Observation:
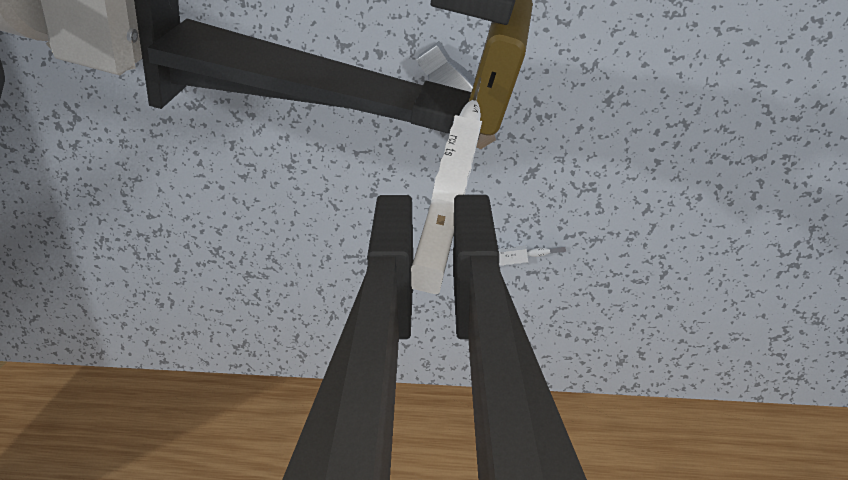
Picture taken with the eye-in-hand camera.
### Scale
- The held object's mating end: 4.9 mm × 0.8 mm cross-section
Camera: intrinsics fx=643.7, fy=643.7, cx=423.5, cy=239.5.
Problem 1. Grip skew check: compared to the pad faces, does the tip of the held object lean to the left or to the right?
Right

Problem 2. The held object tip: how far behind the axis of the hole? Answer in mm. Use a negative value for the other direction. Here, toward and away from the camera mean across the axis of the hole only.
1.2

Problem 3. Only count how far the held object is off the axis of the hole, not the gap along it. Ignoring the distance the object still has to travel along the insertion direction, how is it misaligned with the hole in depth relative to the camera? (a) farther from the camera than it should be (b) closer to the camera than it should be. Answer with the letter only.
a

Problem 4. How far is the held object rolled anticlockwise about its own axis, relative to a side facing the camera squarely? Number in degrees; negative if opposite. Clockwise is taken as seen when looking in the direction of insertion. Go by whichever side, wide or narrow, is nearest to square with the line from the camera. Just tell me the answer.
3

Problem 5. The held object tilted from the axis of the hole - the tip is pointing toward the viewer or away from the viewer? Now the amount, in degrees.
0°

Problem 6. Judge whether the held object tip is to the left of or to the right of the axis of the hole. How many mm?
3.5 mm left

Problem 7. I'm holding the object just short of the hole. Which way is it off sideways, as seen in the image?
Left.

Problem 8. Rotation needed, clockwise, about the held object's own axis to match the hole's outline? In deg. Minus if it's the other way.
4
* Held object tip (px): (478, 84)
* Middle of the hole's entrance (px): (491, 79)
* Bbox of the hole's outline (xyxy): [486, 71, 496, 88]
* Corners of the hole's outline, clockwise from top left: (491, 71), (496, 72), (491, 88), (486, 87)
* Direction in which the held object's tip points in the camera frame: [0.19, -0.64, 0.75]
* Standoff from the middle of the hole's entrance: 2.5 mm
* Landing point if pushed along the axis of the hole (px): (479, 80)
